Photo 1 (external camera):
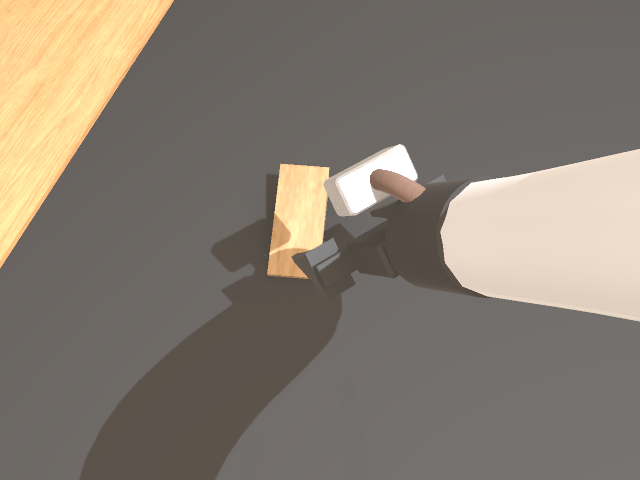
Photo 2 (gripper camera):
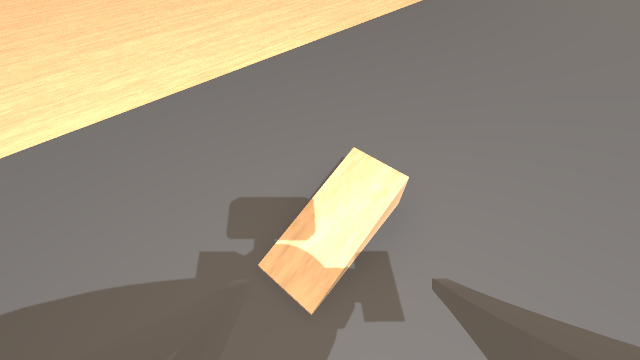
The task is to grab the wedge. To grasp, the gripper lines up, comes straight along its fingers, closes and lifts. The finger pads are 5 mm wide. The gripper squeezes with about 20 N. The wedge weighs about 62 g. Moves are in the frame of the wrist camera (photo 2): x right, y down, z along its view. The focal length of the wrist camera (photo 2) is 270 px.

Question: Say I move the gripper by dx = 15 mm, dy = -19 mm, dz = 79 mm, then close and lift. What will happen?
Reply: It slips out of the fingers as they lift.

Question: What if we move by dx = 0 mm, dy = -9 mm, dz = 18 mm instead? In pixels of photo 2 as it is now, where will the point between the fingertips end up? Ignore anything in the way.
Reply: (338, 250)

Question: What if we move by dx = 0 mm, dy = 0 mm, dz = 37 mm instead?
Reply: (336, 258)

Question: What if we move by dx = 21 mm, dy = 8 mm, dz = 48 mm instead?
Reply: (369, 266)

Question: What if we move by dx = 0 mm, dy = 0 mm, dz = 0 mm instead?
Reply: (341, 283)

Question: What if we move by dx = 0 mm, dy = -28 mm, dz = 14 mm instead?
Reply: (339, 214)

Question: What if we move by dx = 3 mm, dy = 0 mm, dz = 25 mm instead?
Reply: (344, 265)

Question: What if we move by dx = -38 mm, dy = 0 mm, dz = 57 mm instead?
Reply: (275, 249)
